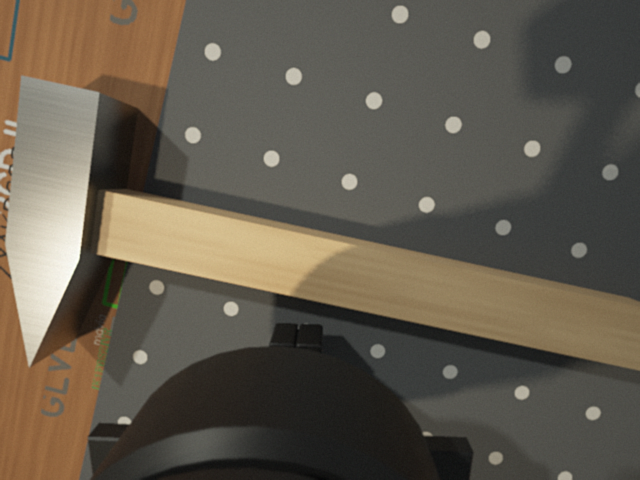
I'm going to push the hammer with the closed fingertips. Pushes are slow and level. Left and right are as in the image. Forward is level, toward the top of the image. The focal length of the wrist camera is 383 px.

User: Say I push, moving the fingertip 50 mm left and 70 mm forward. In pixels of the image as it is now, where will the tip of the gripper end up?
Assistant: (170, 175)

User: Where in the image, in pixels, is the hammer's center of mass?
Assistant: (111, 213)

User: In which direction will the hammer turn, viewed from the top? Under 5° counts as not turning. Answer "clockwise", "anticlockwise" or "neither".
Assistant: anticlockwise
